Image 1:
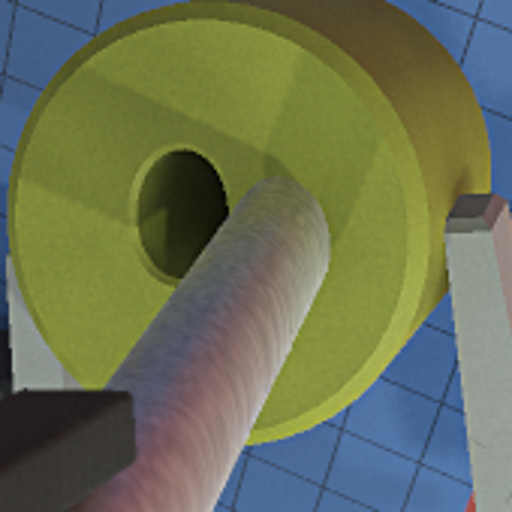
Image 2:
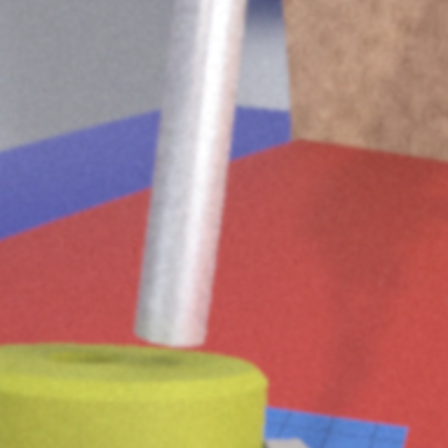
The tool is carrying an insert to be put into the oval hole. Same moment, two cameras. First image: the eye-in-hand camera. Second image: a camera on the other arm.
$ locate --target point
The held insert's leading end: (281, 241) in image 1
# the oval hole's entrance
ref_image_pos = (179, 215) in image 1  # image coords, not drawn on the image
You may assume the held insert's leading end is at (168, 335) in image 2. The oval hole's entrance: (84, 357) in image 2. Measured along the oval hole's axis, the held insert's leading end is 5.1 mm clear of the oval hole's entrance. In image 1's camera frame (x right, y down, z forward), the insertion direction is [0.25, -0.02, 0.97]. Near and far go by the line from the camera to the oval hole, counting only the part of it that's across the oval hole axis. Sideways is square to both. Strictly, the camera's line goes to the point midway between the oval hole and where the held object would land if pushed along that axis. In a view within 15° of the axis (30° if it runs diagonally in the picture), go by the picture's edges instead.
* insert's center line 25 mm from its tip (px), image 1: (245, 301)
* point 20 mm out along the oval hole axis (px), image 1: (129, 242)
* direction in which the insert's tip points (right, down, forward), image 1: [0.16, -0.12, 0.98]
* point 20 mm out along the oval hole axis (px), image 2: (88, 253)
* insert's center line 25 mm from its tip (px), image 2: (186, 202)
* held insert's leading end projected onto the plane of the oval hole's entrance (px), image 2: (167, 362)
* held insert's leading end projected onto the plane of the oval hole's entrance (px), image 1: (291, 234)
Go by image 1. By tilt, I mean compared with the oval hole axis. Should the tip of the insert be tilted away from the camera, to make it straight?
No
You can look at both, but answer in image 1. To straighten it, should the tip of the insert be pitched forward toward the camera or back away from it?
The tip should be pitched forward toward the camera.
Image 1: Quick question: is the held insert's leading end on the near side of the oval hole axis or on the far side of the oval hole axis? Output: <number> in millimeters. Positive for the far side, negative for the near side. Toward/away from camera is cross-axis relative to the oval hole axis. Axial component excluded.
-12.6
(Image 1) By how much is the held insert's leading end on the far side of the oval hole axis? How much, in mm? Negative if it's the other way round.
-12.6
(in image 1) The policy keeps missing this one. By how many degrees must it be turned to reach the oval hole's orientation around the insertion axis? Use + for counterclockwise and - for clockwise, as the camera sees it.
-7.3°
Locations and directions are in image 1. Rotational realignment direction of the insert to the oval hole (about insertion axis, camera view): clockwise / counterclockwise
clockwise
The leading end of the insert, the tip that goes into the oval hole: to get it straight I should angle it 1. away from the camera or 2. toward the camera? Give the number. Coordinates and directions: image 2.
2
